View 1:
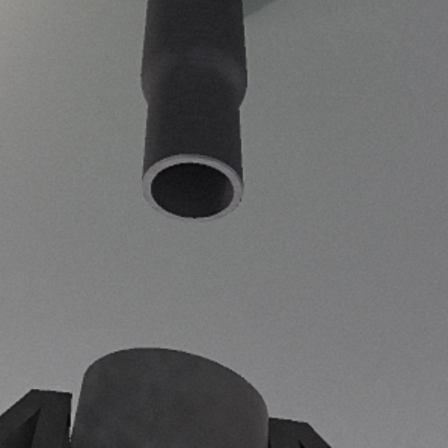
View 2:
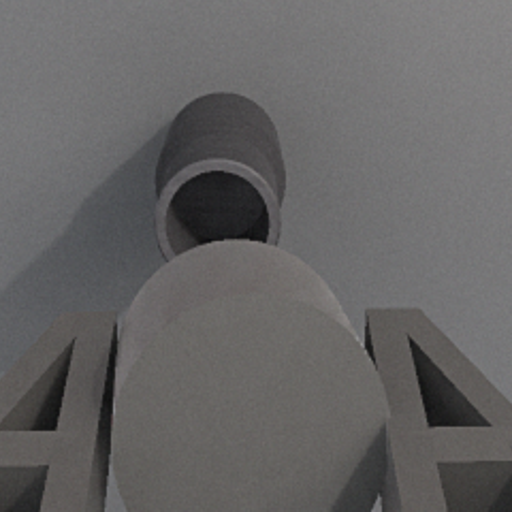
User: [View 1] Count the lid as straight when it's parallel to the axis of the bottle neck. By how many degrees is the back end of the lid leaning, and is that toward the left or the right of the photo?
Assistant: 5°, toward the left.
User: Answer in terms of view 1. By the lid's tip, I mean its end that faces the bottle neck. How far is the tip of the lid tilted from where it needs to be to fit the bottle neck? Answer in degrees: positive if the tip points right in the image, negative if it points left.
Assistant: +5°
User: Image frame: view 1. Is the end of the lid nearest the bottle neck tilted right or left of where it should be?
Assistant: right
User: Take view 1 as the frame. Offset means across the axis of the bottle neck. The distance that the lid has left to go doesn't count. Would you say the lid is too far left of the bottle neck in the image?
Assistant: Yes
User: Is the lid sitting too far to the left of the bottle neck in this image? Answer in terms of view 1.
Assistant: Yes
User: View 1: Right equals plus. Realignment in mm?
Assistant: 1.6 mm
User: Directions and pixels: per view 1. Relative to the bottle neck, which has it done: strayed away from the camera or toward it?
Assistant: toward
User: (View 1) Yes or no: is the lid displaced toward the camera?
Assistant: Yes
